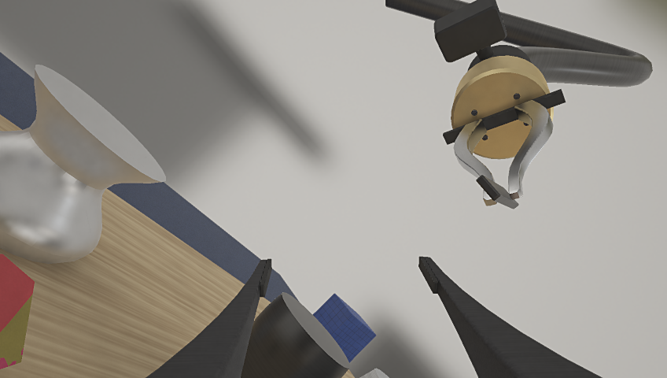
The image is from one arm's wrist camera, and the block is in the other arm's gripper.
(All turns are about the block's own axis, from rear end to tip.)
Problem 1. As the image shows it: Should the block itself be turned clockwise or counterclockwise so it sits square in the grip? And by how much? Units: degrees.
Clockwise, 24.2°
